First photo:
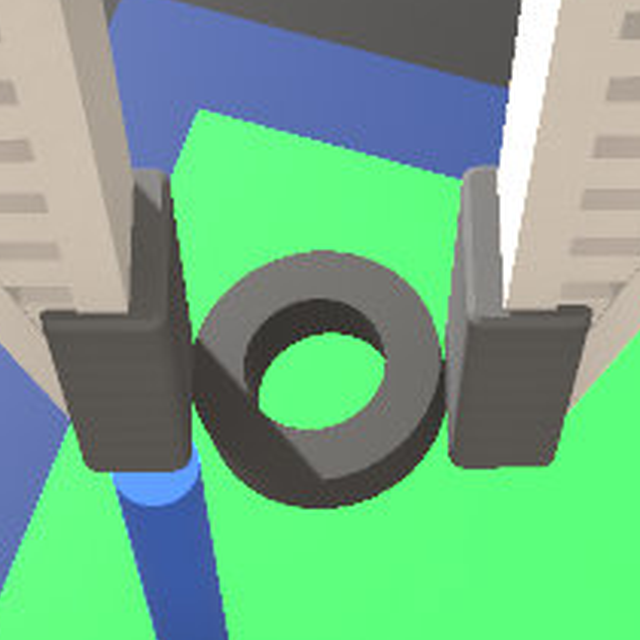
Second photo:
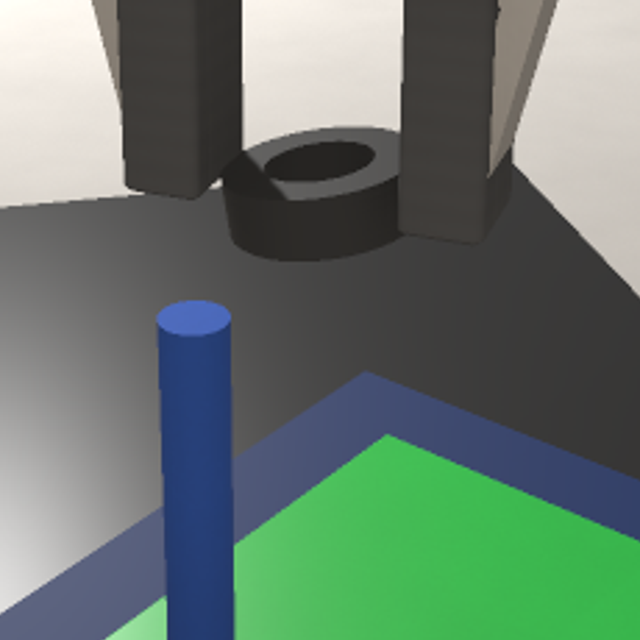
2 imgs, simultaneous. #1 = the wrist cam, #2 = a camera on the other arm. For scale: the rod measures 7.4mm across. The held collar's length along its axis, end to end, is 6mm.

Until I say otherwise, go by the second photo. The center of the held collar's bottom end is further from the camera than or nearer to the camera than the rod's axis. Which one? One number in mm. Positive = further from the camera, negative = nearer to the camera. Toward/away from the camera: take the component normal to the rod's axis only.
-5.4

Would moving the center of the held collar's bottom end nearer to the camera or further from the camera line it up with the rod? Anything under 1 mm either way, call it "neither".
further

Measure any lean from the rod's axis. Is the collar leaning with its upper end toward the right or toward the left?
Its upper end is leaning toward the left.

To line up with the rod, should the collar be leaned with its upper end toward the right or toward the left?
Its upper end should be leaned toward the right.

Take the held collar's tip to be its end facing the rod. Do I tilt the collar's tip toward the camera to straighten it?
No.

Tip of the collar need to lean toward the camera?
No

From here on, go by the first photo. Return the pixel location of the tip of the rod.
(154, 463)

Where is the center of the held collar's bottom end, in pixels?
(326, 396)

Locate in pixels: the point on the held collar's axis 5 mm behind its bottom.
(316, 368)

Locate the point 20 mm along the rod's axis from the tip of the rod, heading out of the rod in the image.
(131, 357)

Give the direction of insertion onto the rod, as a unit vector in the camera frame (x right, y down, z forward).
[-0.02, 0.42, 0.91]

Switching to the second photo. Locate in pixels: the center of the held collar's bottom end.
(328, 221)

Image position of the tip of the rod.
(193, 317)

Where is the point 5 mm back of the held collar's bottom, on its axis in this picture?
(321, 172)

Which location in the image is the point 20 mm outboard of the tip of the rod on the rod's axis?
(189, 132)

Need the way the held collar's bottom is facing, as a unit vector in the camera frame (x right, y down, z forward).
[0.13, 0.94, 0.32]

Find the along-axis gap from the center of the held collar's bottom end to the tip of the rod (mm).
13.0 mm

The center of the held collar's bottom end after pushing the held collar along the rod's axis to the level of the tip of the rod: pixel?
(326, 342)

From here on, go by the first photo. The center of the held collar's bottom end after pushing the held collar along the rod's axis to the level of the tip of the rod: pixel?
(327, 462)
